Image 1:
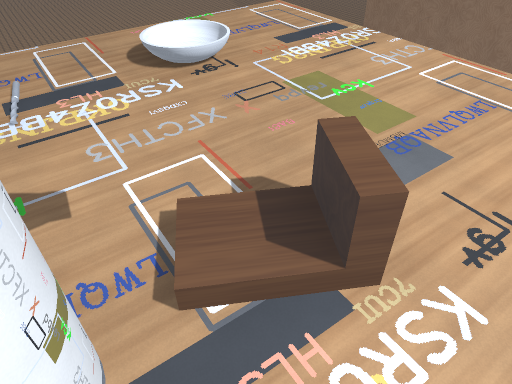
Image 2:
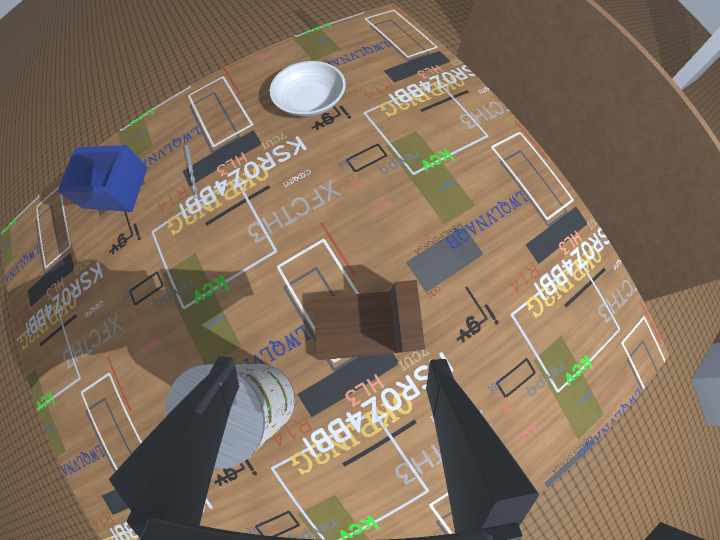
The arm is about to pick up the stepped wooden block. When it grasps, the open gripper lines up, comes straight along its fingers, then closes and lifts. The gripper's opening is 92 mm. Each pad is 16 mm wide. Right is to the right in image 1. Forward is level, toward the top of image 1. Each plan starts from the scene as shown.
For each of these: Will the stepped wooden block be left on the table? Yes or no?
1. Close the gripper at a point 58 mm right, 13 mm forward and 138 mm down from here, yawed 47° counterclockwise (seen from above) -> Yes
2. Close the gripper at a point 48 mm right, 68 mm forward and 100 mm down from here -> Yes
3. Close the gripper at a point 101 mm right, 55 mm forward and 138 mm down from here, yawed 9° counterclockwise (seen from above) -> Yes
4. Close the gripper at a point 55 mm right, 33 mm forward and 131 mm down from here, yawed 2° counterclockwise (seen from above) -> No
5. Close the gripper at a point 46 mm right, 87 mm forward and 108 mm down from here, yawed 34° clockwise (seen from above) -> Yes
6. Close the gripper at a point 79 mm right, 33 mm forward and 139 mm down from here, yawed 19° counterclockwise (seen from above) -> No
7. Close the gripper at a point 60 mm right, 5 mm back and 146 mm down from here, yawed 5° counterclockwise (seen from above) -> Yes
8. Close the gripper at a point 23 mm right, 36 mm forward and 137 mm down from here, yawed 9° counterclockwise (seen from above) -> No
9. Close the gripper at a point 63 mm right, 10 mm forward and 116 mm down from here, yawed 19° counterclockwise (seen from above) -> Yes
